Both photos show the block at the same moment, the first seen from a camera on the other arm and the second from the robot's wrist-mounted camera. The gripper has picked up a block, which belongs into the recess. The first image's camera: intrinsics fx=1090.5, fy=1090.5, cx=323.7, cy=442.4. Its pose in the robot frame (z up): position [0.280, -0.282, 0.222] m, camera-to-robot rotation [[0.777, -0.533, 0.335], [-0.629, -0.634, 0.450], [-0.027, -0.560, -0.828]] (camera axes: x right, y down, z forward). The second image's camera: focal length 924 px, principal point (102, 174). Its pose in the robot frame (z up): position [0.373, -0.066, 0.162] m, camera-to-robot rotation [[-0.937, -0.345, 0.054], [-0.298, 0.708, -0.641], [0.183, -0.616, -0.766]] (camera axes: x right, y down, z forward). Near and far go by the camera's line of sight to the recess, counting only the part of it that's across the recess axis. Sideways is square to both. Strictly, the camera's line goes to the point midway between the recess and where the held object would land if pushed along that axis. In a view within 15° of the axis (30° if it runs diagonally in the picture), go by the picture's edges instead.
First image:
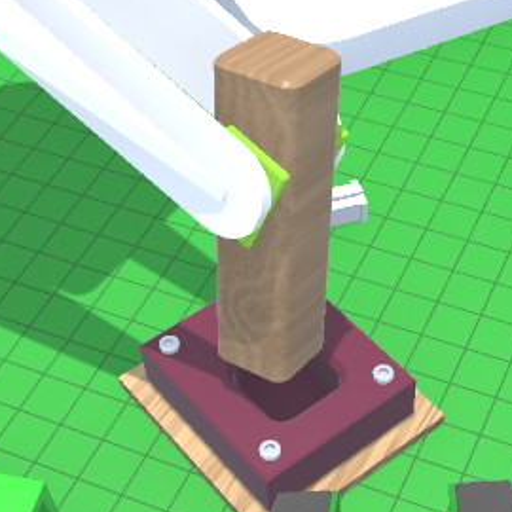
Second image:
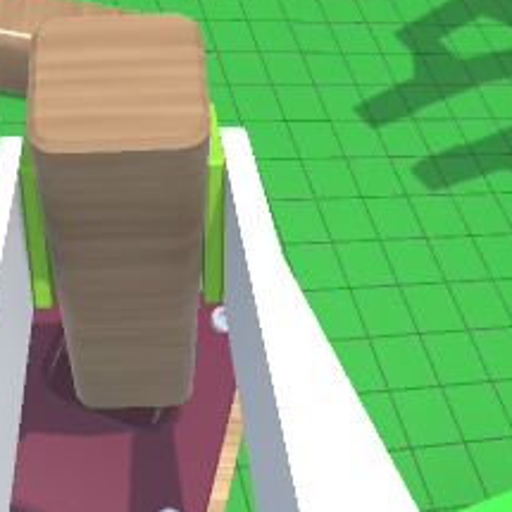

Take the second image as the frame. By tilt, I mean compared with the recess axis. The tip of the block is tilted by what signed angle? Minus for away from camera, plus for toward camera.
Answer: -8.2°
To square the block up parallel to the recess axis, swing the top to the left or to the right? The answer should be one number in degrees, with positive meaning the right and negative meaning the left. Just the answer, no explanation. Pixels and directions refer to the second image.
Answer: 11.3
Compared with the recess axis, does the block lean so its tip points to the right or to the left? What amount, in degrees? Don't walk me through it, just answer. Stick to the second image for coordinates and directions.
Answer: right, 11.3°
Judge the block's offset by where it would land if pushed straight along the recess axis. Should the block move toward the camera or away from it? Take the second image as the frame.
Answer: away
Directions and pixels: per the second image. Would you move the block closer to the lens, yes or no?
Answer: No
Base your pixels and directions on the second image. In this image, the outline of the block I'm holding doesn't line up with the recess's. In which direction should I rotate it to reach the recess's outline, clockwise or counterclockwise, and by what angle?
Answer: Clockwise, 18.4°.
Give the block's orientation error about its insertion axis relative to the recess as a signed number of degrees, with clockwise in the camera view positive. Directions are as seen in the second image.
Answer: -18.4°
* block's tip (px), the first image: (270, 351)
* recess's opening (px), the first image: (286, 373)
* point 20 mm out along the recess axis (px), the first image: (281, 318)
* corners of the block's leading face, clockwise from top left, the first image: (217, 356), (261, 320), (322, 346), (280, 385)
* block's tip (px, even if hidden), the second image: (133, 354)
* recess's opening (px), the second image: (117, 358)
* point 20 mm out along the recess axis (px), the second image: (141, 300)
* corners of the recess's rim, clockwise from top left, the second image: (80, 292), (185, 331), (156, 430), (43, 387)
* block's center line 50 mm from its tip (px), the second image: (123, 184)
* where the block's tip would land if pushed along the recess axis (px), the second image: (124, 374)
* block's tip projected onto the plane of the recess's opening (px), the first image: (272, 371)
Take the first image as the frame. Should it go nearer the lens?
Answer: Yes
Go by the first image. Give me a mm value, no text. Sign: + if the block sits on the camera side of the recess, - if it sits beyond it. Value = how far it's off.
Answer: -0.9
